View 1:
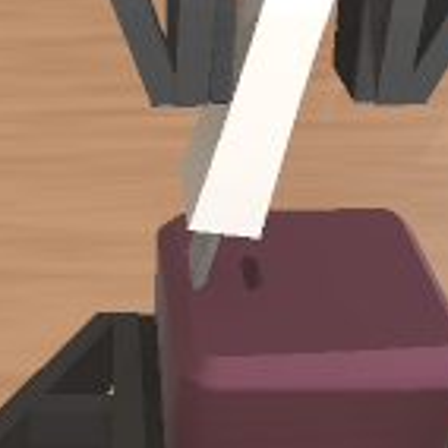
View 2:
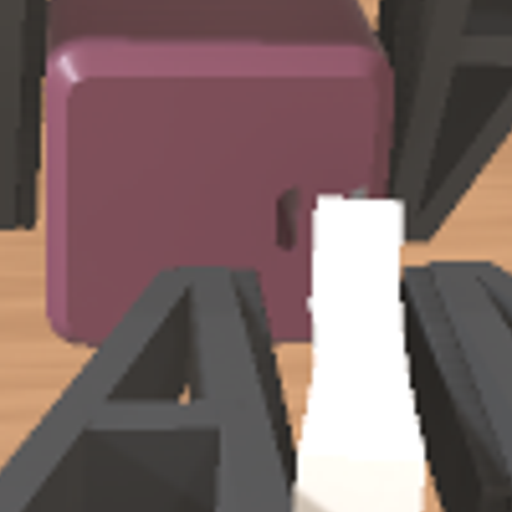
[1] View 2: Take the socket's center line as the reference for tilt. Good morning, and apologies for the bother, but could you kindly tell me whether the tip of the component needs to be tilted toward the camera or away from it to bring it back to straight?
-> Toward

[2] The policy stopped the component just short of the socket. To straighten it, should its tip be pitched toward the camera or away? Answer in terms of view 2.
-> Its tip should be pitched toward the camera.

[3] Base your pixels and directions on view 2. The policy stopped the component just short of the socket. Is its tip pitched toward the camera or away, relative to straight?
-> Its tip is pitched away from the camera.

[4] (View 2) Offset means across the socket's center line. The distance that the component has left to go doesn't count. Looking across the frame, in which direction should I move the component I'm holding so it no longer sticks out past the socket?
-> To the left.

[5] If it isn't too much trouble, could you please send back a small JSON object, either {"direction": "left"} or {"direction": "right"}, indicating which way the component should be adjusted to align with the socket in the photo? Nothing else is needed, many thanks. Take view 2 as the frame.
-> {"direction": "left"}

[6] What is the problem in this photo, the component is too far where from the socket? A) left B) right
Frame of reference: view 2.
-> B

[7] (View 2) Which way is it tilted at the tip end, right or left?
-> right
